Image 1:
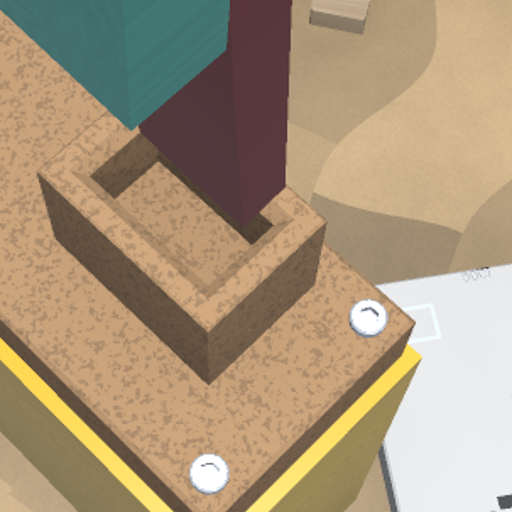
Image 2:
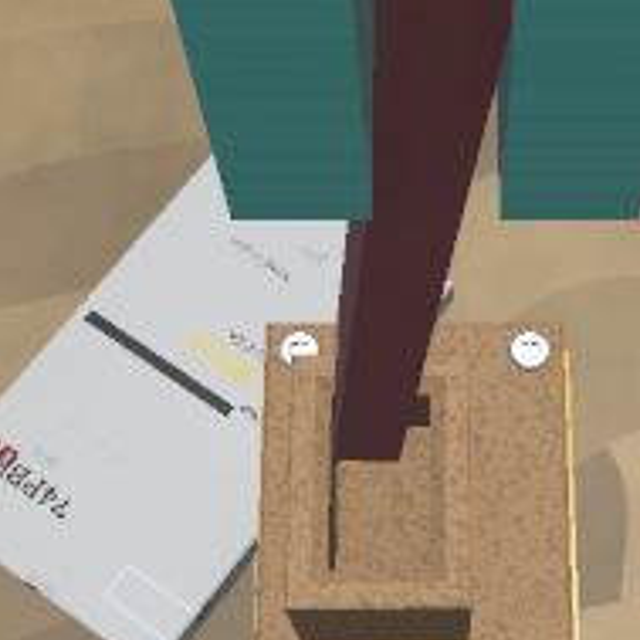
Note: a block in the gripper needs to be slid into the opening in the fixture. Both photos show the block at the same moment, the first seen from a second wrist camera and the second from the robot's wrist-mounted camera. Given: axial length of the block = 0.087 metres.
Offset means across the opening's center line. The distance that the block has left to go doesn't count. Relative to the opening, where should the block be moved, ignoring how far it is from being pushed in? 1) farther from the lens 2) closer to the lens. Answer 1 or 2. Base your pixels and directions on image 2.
2
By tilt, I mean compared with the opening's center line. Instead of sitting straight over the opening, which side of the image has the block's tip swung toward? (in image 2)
Left
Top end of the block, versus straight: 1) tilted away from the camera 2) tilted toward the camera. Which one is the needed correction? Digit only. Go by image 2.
2
